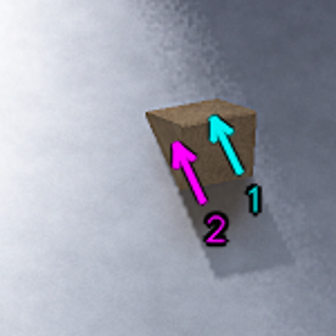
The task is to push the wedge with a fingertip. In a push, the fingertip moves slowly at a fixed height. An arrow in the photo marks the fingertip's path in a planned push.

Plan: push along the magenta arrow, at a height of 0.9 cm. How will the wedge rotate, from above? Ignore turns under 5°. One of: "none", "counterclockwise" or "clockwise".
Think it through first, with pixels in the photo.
The push goes from (202, 201) to (176, 145).
In the photo, it goes mostly up.
The center of mass is at (204, 135). Projected to the push's height, it's at (204, 141).
The push's line passes left of the center of mass.
Pushing up, left of the center of mass, turns it clockwise.
Answer: clockwise
